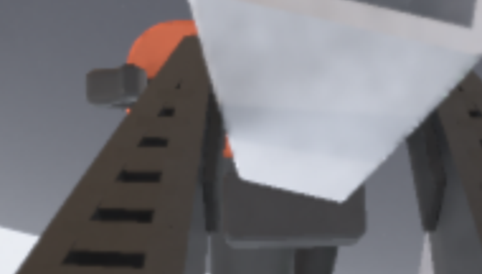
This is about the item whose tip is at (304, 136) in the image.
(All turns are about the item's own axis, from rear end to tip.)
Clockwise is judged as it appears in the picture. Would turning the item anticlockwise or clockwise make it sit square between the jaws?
Anticlockwise
